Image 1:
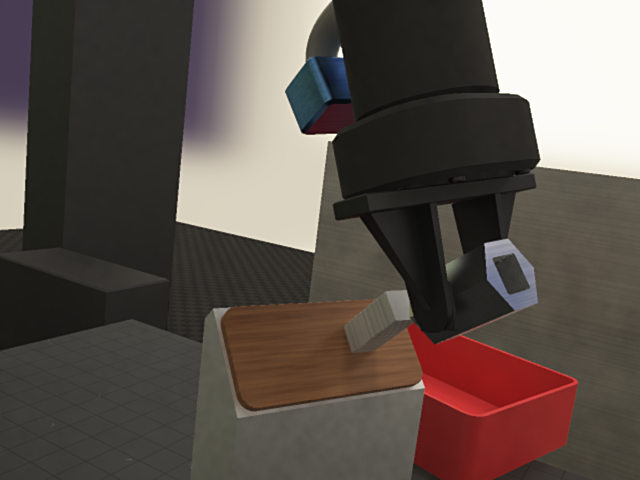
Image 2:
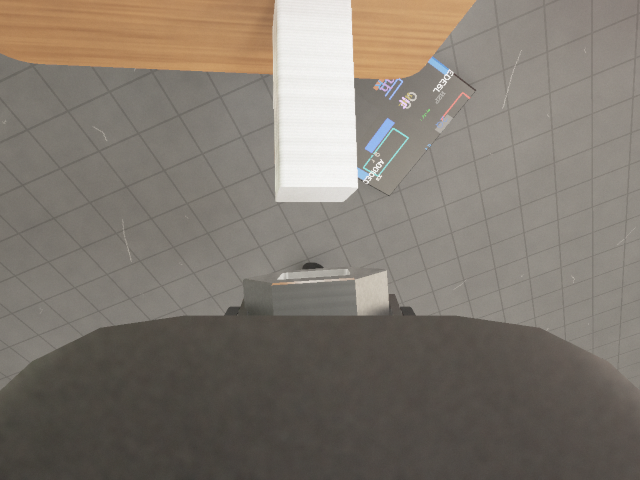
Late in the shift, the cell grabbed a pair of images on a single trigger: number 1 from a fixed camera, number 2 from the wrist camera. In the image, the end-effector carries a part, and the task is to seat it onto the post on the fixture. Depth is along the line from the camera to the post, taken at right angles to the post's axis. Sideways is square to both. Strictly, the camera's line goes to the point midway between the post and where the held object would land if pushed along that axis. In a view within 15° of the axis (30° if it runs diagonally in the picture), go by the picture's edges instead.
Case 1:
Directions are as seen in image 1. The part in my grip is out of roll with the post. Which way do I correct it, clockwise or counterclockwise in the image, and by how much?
Clockwise, by 10°.
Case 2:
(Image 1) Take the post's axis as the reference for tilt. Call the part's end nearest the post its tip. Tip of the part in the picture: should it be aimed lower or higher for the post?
lower
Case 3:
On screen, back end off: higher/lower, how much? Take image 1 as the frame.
Lower, 7°
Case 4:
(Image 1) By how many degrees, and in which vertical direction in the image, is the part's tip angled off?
7° up
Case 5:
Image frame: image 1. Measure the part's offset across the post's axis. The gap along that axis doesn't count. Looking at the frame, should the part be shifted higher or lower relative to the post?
Higher
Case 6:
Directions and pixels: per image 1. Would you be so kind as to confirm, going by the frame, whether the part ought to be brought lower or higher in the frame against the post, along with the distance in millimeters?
Higher, 8.5 mm
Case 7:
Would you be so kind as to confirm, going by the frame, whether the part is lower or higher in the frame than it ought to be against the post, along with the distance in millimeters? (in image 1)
Lower, 8.5 mm
